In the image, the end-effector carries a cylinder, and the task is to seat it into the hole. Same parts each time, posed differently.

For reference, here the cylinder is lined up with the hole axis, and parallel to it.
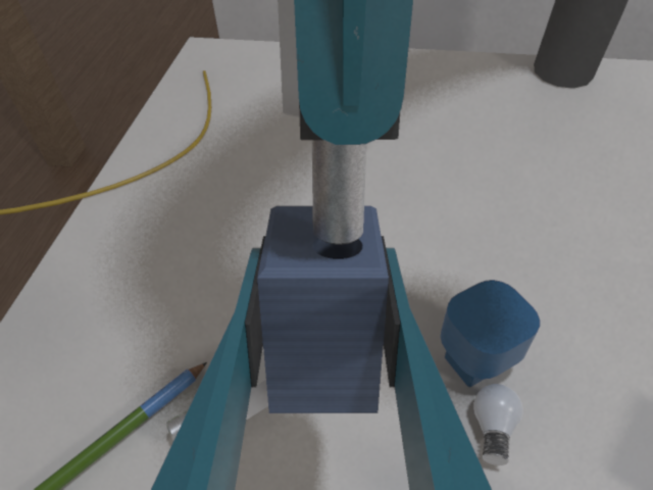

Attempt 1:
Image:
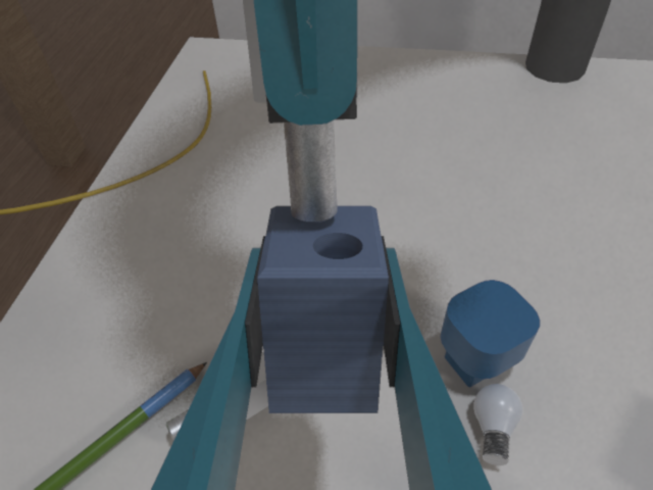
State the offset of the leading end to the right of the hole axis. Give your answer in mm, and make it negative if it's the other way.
-6.3
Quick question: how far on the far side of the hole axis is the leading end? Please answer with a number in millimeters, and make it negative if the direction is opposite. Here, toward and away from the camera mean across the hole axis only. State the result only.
12.7
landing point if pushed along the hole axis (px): [314, 221]
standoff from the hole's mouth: 2.4 mm

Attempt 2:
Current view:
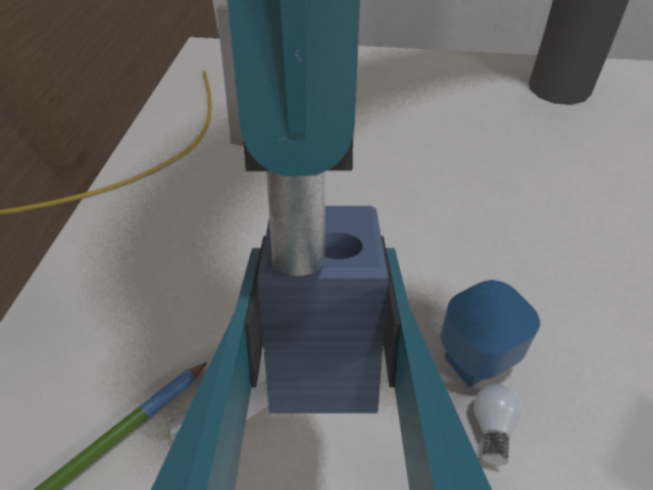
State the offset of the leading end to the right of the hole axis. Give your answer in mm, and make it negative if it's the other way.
-9.9
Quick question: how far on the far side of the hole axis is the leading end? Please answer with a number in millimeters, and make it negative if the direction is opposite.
-9.2
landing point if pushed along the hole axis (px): [298, 265]
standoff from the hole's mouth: 0.9 mm

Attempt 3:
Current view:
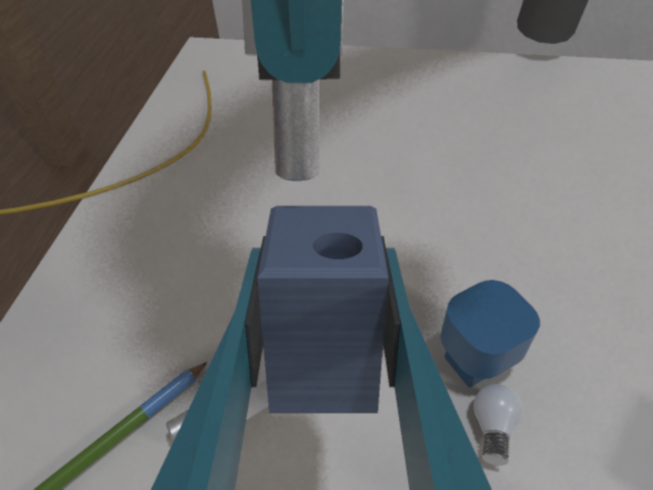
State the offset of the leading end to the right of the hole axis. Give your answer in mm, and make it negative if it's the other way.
-10.9
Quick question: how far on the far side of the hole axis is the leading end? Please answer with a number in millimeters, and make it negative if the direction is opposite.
24.1
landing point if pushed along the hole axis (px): [298, 203]
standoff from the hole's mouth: 9.1 mm

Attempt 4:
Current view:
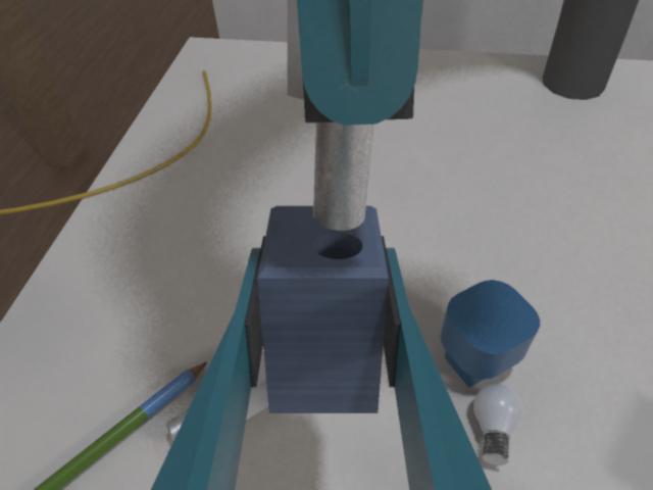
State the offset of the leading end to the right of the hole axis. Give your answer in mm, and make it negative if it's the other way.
0.1
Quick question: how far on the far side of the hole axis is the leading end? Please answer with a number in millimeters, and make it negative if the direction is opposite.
-1.6
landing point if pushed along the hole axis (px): [338, 248]
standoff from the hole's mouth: 9.0 mm

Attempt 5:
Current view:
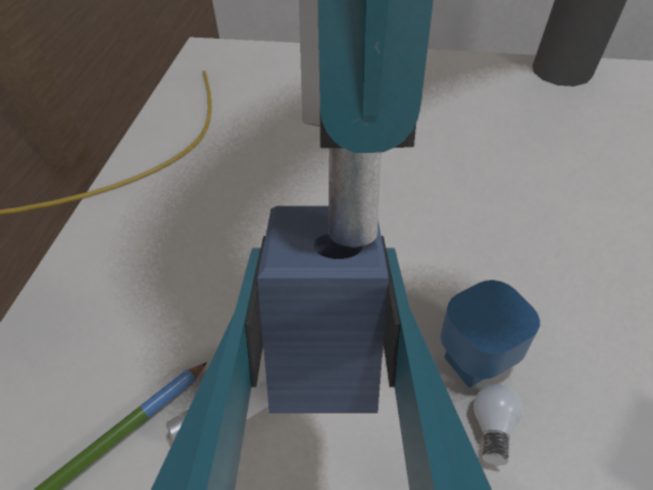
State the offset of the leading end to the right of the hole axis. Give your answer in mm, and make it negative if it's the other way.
3.9
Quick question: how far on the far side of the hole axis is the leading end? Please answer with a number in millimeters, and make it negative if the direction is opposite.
3.7
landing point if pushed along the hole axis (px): [352, 238]
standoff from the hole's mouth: 0.6 mm

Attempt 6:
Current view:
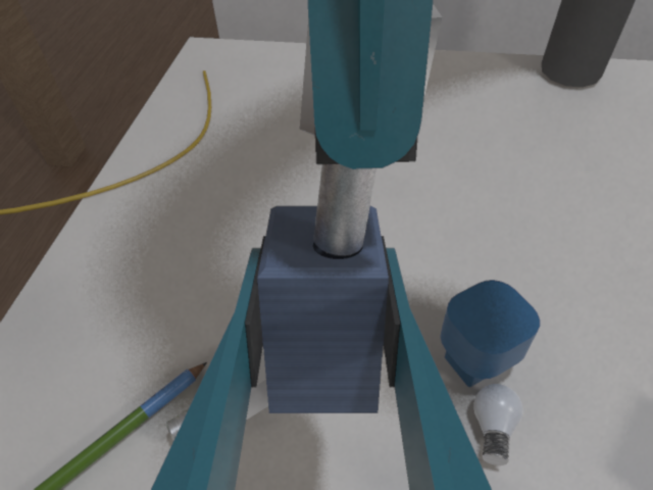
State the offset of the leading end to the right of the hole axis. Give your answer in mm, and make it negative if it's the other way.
0.0
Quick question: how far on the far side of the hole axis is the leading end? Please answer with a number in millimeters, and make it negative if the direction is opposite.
0.0
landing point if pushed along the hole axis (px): [337, 245]
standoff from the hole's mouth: 0.9 mm

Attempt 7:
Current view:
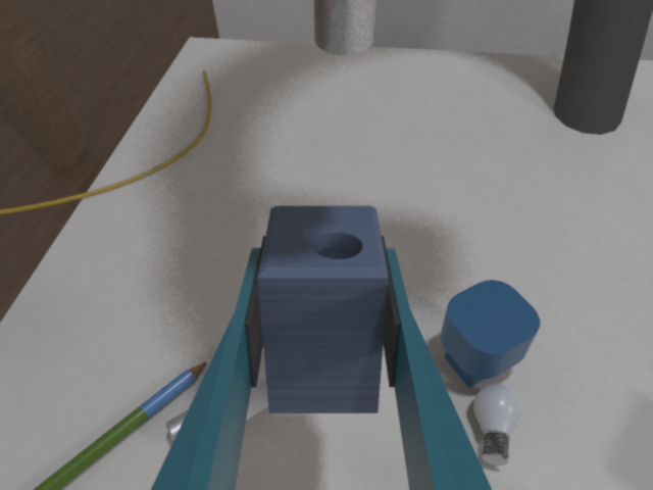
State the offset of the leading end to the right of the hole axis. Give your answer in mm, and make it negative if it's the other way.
0.6
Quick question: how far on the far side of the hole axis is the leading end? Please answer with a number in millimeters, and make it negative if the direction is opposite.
5.2
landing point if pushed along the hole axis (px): [340, 235]
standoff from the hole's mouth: 49.2 mm
